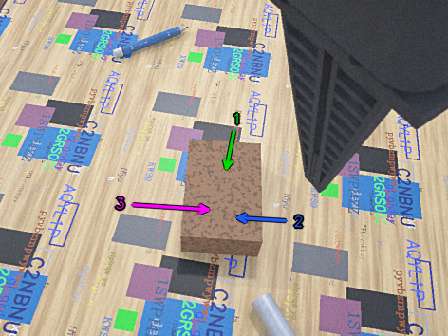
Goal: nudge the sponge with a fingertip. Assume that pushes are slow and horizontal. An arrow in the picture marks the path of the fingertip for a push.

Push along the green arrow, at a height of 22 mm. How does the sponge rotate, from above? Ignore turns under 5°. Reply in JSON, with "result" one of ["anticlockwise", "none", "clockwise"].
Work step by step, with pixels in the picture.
The push goes from [233, 131] to [226, 168].
In the picture, it goes mostly down.
The center of mass is at [222, 195].
The push's line passes through the center of mass.
Pushing down, through the center of mass, slides it with almost no turn.
Answer: {"result": "none"}
